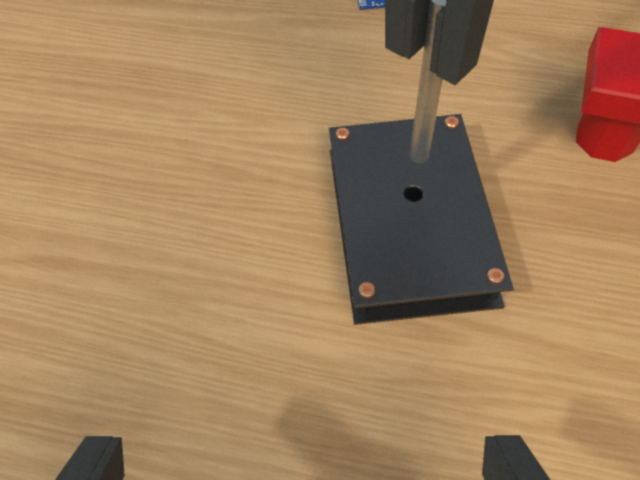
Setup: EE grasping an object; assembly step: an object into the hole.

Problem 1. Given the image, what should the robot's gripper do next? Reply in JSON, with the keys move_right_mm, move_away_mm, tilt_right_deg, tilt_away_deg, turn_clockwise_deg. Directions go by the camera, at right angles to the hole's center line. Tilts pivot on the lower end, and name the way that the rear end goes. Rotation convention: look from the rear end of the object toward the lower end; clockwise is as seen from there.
{"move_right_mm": 0.1, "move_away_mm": 0.2, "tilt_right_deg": 0, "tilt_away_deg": 0, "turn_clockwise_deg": 0}
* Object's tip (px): [419, 155]
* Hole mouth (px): [413, 193]
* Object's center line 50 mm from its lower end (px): [435, 48]
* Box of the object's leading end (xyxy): [409, 148, 428, 163]
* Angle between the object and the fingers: 1 deg
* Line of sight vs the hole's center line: 36 deg
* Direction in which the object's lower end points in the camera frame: [0.04, 0.52, 0.85]
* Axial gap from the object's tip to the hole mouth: 24.2 mm
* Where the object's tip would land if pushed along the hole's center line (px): [413, 193]
